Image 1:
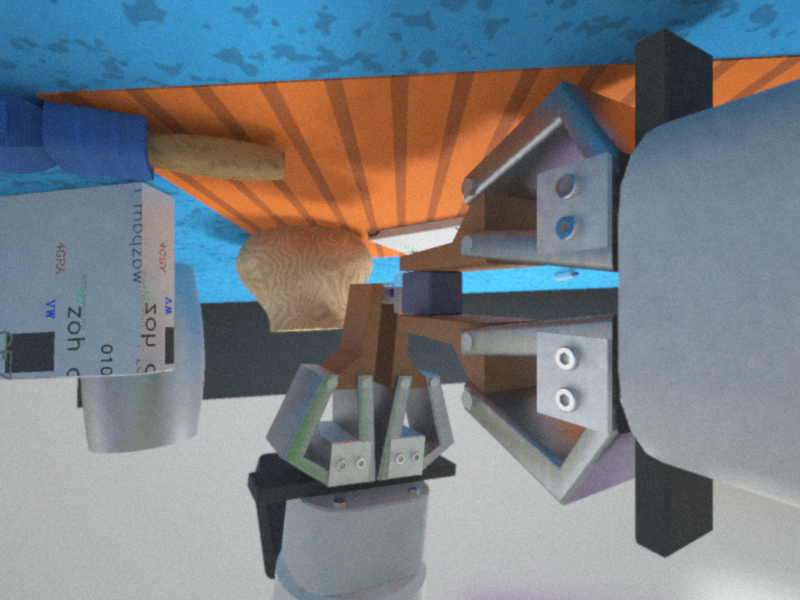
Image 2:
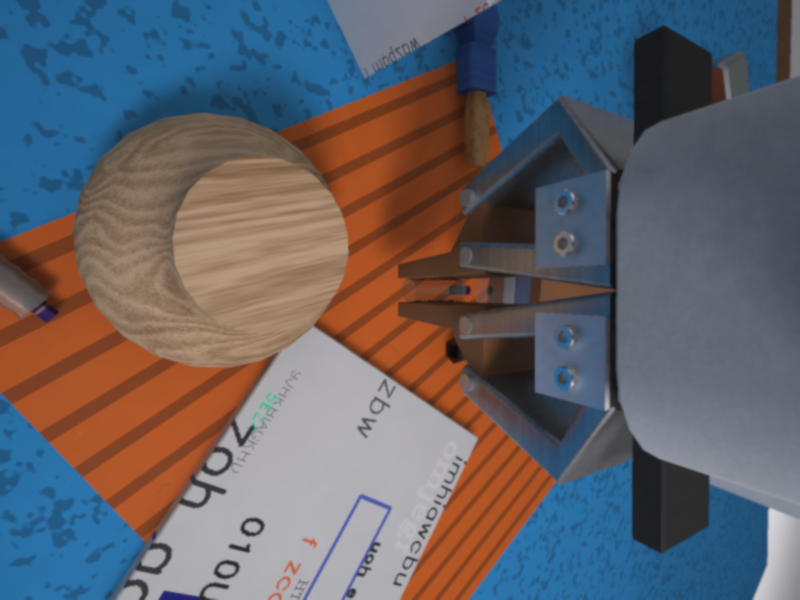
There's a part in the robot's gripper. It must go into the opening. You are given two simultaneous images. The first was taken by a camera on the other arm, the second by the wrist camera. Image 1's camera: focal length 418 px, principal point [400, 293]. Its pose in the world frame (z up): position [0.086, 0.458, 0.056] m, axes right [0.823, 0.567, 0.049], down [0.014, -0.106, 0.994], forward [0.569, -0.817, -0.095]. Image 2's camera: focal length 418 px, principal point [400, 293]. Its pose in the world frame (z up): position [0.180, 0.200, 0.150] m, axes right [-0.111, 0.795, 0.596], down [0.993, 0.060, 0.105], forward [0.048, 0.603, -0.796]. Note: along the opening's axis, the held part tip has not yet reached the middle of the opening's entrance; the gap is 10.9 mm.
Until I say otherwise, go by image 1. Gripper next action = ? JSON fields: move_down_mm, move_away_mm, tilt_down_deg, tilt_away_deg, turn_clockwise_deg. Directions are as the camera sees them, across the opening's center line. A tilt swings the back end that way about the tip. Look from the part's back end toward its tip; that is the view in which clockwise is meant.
{"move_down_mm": 0.0, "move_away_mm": 0.0, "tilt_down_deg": 0, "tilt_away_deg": 0, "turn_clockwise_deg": 0}
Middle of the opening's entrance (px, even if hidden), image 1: [410, 293]
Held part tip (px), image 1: [396, 293]
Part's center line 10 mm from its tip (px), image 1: [385, 293]
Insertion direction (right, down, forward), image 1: [0.50, 0.00, -0.86]
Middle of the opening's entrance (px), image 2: [489, 290]
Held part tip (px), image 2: [467, 290]
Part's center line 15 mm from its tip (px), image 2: [435, 290]
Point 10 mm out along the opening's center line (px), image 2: [469, 290]
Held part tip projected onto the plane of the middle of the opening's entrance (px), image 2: [489, 290]
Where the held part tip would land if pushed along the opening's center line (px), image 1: [410, 293]
